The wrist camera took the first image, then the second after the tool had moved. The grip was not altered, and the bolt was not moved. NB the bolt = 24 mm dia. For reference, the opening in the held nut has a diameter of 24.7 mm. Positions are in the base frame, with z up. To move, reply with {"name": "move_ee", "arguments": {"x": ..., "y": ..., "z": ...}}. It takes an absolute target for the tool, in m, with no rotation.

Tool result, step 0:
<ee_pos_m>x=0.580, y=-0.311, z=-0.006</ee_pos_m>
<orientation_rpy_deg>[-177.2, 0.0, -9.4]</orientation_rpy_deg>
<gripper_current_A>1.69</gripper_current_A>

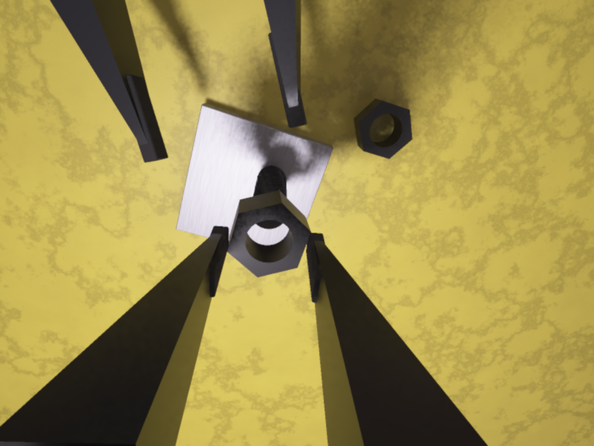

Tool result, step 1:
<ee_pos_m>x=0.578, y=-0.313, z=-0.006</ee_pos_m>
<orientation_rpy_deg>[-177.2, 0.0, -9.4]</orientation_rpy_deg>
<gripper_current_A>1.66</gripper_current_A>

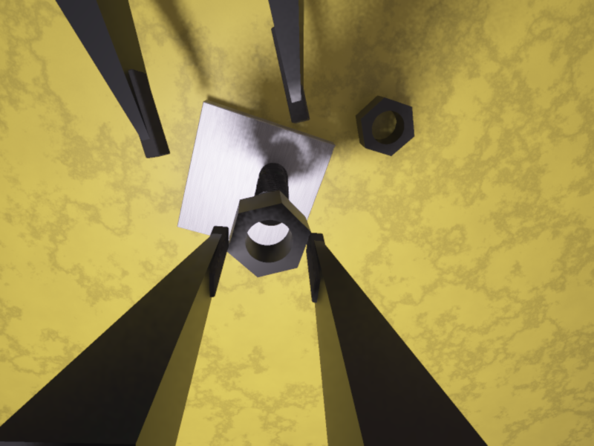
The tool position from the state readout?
x=0.578, y=-0.313, z=-0.006
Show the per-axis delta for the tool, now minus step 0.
x=-0.002, y=-0.002, z=0.000
